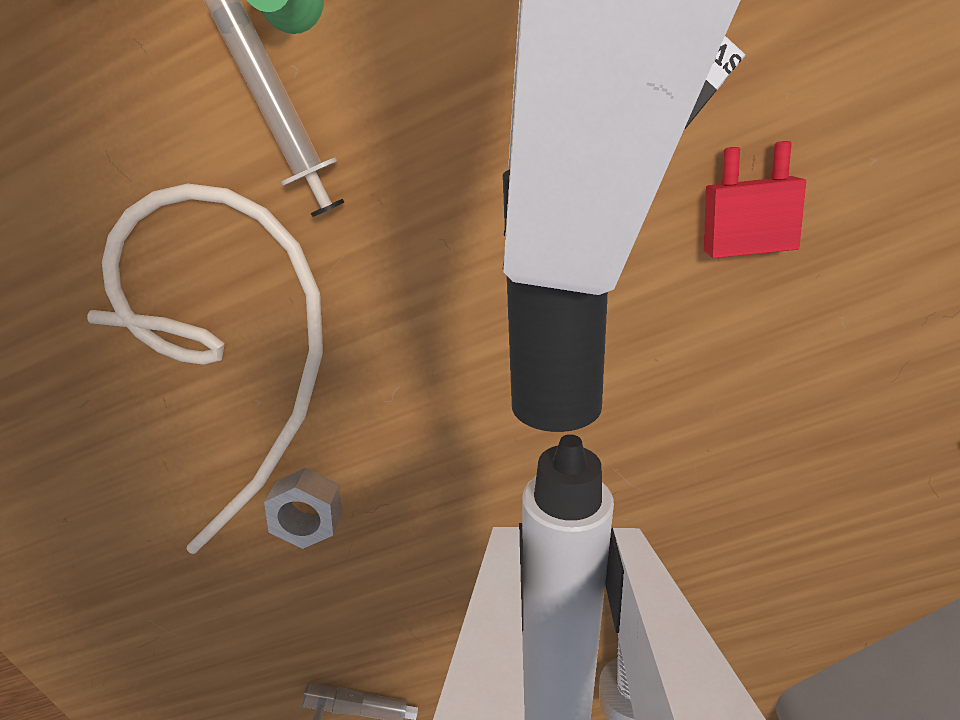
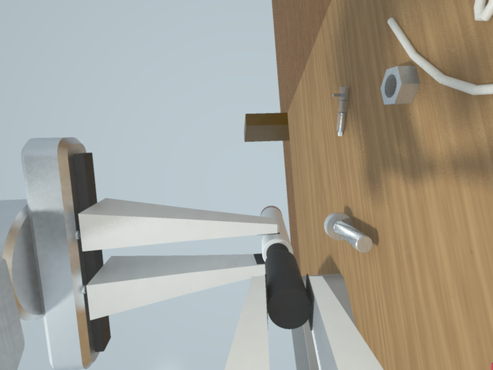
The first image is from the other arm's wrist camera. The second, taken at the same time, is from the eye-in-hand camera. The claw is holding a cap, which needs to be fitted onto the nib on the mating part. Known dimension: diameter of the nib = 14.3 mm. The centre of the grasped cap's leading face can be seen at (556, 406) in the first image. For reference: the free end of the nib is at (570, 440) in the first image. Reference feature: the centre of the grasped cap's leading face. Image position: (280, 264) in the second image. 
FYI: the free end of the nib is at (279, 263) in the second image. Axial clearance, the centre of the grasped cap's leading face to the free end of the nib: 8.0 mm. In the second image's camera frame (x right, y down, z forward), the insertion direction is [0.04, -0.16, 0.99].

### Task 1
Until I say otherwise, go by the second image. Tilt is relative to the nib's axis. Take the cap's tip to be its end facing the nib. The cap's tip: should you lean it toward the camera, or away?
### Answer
toward
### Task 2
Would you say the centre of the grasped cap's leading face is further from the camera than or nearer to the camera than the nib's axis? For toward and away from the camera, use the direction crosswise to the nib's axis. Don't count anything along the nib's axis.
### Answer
Nearer
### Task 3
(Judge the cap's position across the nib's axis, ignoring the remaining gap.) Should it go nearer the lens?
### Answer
No
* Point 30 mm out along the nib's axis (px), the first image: (578, 302)
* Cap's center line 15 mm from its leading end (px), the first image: (556, 337)
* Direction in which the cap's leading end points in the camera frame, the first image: [0.06, 0.87, 0.48]
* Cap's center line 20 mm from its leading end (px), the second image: (284, 281)
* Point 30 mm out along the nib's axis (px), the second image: (284, 290)
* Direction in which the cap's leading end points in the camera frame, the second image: [0.04, -0.13, 0.99]
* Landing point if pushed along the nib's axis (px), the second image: (279, 258)
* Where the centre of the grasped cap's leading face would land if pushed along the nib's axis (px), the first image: (555, 440)
